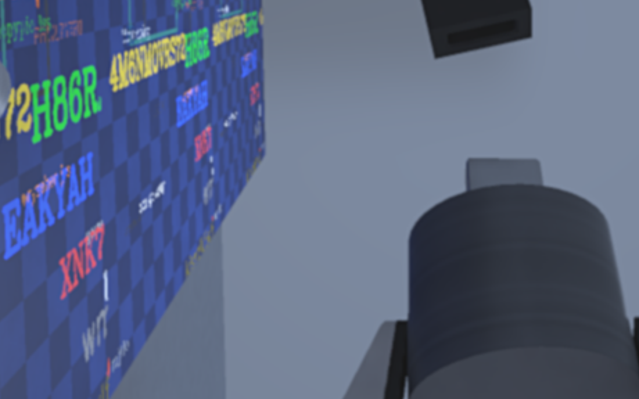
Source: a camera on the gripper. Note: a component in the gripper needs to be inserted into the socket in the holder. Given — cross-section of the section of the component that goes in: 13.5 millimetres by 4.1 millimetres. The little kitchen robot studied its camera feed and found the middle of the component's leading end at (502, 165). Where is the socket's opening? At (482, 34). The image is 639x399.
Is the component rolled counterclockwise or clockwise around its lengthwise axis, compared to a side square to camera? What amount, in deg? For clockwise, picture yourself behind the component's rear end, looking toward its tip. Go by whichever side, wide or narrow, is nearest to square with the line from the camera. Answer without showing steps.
10° clockwise
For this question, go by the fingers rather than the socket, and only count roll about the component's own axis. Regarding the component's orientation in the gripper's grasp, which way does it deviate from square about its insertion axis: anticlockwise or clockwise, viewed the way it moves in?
Clockwise
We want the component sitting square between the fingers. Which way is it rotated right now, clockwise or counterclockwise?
Right now it's rotated clockwise, by 8°.
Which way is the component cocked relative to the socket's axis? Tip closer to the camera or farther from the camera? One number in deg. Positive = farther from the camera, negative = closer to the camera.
18
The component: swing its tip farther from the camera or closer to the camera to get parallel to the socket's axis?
Closer
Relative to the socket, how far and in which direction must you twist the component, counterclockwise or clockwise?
Twist it 11° counterclockwise.
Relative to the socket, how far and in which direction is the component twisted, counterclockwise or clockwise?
It's twisted 11° clockwise.
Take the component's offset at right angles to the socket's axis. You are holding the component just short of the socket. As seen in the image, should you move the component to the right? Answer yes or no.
Yes
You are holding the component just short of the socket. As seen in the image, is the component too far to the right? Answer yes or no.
No
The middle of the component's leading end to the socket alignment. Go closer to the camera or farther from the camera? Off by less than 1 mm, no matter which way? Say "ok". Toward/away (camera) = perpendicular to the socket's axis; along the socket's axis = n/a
Closer
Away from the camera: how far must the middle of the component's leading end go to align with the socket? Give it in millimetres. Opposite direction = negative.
-1.9
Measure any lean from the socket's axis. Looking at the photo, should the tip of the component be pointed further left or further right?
It should be pointed further left.
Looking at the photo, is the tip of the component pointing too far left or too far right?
It's pointing too far right.
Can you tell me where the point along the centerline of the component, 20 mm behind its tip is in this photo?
(511, 257)
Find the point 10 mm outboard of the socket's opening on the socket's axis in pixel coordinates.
(493, 77)
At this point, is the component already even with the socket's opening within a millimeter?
No
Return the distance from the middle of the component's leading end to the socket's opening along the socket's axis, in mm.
27.2
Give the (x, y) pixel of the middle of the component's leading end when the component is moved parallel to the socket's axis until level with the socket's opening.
(470, 42)
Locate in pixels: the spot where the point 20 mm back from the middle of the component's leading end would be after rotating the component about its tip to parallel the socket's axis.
(529, 271)
